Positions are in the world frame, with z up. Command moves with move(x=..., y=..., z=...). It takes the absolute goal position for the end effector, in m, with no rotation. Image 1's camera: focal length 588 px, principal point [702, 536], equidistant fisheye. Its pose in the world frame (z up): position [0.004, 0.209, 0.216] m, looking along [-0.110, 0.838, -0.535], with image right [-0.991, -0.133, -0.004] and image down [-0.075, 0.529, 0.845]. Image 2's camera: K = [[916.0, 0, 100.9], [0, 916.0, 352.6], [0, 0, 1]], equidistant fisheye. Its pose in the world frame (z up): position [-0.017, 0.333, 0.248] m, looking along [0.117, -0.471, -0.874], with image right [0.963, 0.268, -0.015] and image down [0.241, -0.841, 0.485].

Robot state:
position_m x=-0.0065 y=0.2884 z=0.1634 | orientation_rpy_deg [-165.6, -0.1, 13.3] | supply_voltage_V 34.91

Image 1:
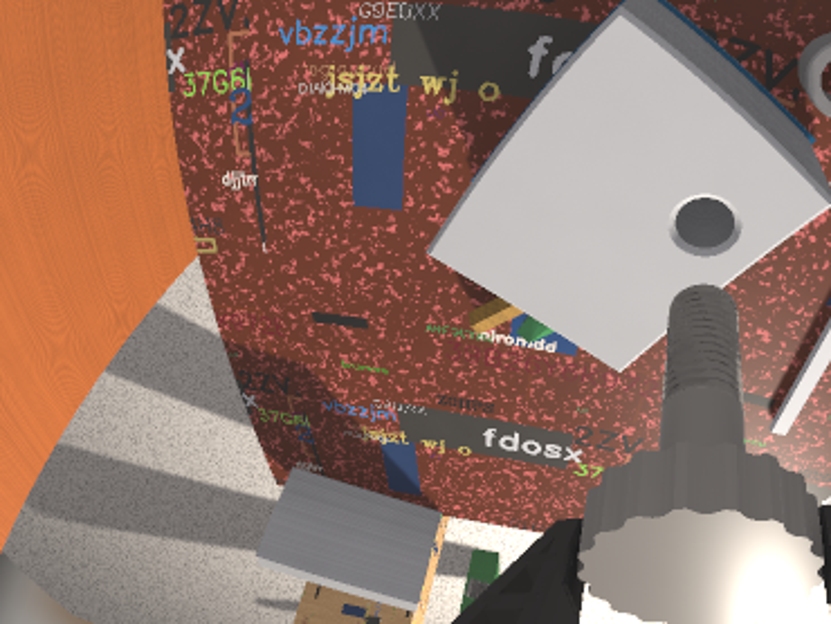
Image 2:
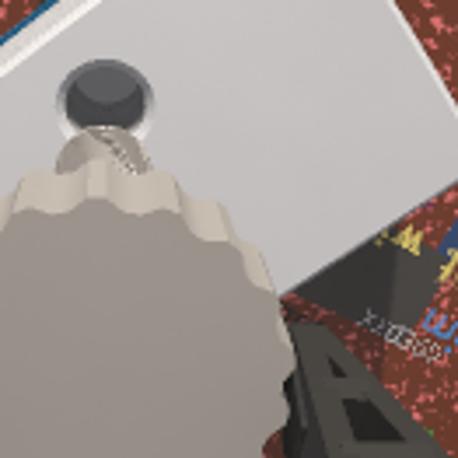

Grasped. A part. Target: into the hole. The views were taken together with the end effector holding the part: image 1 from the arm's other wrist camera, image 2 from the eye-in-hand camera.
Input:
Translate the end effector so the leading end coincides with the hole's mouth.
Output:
move(x=-0.0068, y=0.2884, z=0.1207)

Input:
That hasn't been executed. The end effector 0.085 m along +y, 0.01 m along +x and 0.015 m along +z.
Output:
move(x=0.0035, y=0.3734, z=0.1784)
